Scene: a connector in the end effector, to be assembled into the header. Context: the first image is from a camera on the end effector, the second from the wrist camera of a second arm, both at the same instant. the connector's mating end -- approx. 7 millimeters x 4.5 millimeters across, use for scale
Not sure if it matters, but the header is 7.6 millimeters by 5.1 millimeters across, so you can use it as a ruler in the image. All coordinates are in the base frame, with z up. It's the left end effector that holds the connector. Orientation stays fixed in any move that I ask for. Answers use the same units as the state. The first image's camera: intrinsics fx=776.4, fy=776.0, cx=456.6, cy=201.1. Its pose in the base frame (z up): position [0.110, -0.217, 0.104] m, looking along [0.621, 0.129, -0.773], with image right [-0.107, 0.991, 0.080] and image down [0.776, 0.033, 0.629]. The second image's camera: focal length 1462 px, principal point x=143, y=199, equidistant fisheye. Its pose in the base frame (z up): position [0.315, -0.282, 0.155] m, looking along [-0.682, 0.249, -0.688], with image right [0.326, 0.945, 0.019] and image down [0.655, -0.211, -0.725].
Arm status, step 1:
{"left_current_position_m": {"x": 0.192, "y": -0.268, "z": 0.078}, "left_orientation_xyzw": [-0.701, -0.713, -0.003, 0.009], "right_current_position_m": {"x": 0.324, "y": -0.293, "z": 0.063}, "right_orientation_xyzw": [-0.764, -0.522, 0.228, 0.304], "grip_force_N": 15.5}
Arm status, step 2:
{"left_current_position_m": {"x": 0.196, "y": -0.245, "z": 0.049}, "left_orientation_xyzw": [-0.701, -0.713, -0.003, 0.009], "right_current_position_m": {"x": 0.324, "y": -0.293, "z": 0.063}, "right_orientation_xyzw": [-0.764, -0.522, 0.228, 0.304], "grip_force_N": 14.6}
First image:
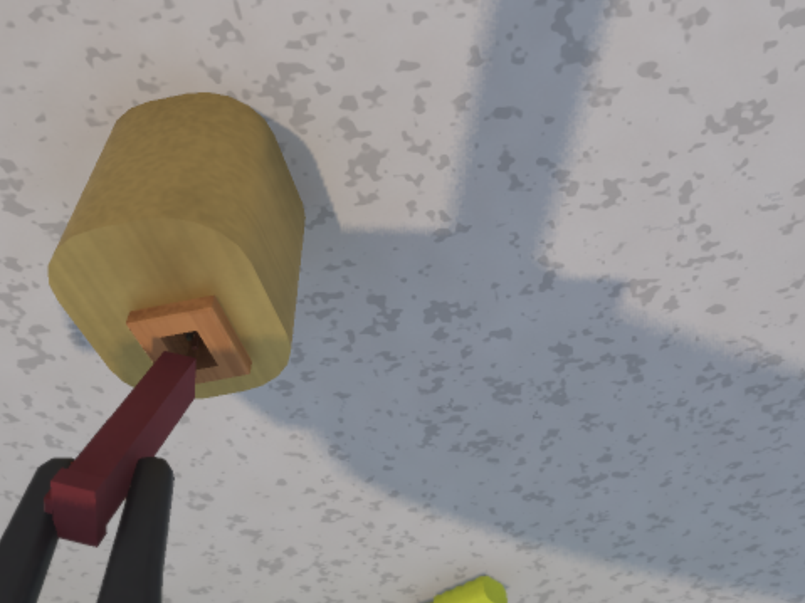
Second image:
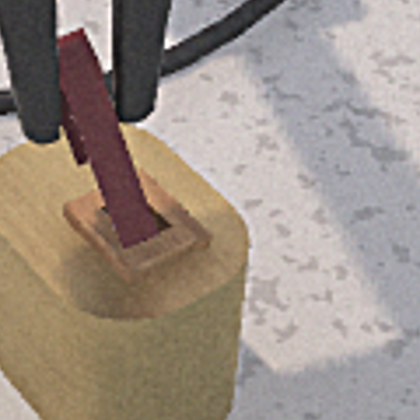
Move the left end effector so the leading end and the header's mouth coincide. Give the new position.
{"x": 0.193, "y": -0.244, "z": 0.048}

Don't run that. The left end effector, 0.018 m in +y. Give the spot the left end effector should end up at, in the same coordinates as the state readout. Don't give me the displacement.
{"x": 0.196, "y": -0.227, "z": 0.049}
